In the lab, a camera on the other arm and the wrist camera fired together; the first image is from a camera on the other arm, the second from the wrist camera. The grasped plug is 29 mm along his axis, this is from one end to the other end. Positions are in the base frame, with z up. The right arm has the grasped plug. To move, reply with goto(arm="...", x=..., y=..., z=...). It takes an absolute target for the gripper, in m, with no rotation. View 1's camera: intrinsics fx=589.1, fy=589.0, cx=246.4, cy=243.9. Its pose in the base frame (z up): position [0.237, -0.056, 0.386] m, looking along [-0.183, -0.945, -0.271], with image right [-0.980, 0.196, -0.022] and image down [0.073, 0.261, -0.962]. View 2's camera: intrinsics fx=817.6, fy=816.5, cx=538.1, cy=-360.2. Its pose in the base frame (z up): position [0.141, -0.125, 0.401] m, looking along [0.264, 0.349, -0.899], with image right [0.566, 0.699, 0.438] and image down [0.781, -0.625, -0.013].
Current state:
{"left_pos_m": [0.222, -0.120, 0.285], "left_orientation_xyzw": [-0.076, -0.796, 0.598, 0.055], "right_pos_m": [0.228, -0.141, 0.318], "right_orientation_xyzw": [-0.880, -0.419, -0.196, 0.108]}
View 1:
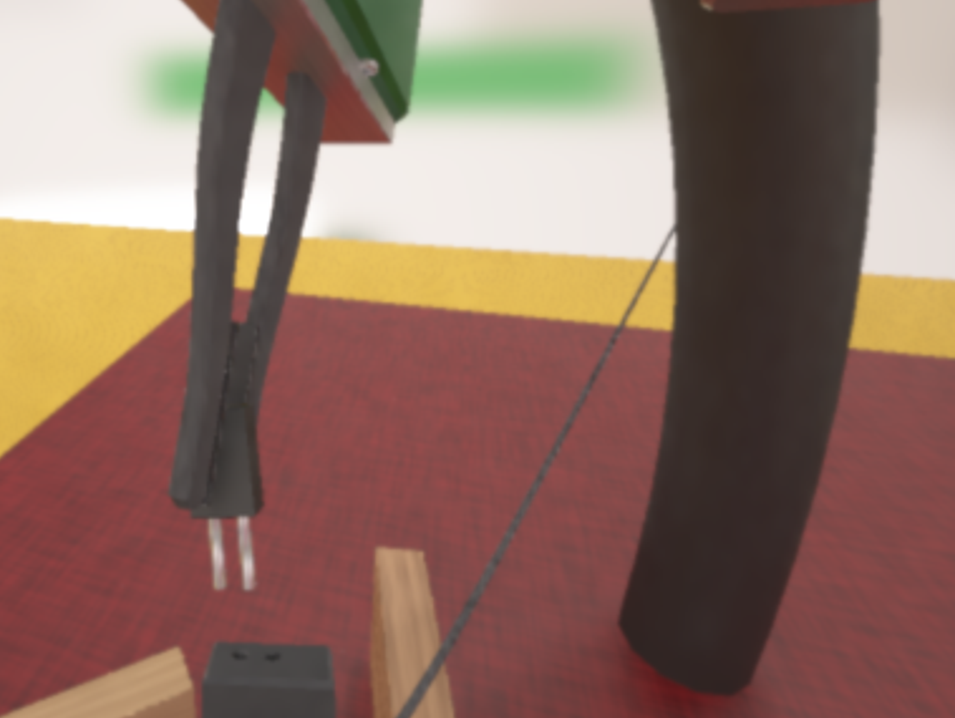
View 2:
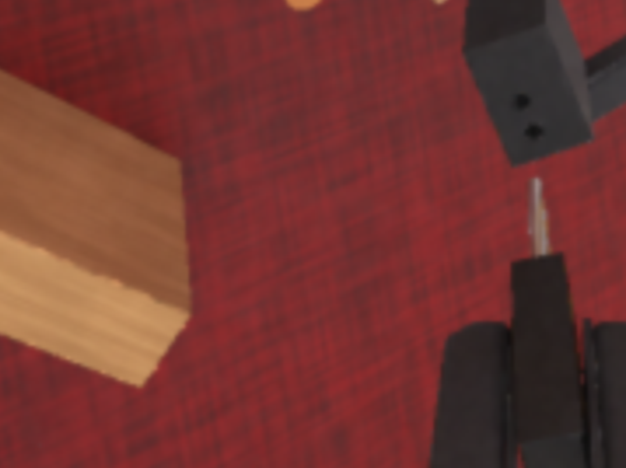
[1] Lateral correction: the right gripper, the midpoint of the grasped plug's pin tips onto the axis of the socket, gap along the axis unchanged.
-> goto(arm="right", x=0.225, y=-0.140, z=0.318)

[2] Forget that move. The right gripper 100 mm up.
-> goto(arm="right", x=0.228, y=-0.141, z=0.418)
